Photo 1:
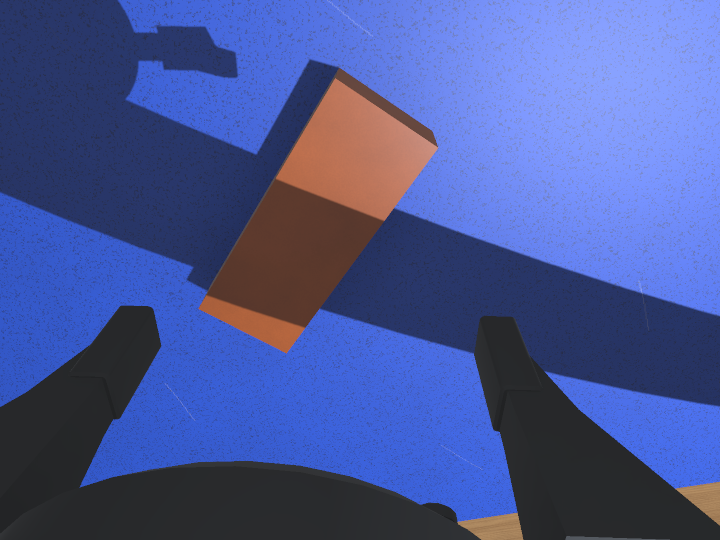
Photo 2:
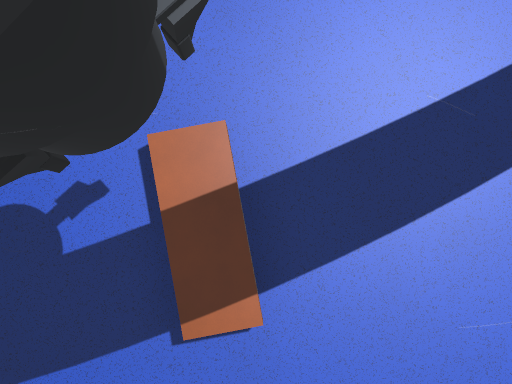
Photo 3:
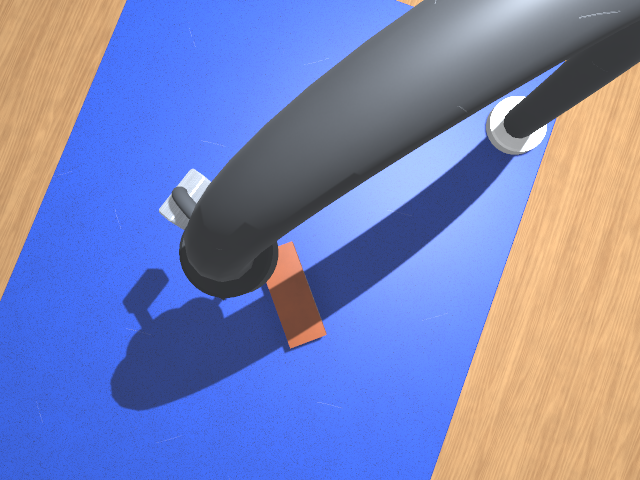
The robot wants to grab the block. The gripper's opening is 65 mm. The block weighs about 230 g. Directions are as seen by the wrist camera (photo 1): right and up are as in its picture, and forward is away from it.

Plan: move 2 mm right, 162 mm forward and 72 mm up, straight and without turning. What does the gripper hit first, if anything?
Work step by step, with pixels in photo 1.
Path of the gripper's tip: (316, 331) to (345, 155)
Height above the table: 189 mm to 13 mm
After 161 mm, a finger hits the block at (412, 173).
Answer: The block
